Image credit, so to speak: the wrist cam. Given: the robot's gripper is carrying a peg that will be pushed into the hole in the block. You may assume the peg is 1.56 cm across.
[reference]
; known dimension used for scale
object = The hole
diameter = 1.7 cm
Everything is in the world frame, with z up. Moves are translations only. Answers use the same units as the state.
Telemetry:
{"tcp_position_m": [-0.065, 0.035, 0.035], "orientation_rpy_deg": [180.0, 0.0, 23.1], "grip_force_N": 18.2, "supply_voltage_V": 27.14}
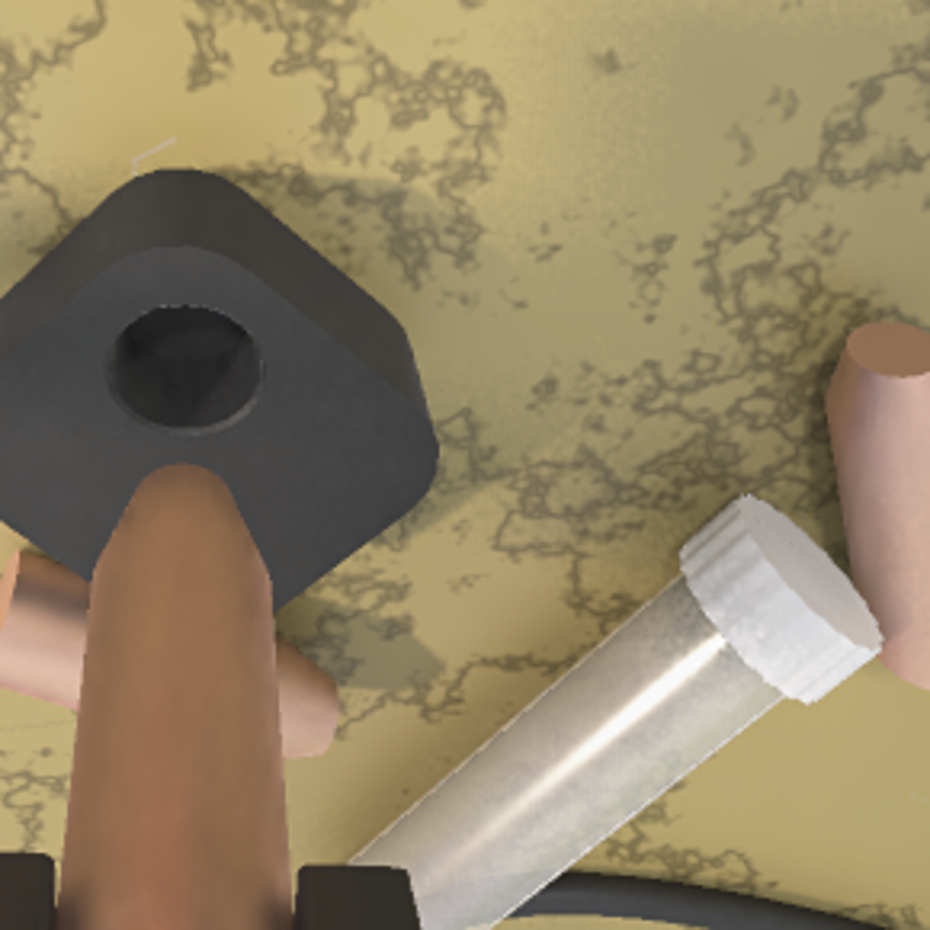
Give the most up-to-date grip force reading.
18.2 N
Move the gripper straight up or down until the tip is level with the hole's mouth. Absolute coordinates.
[-0.065, 0.035, 0.017]
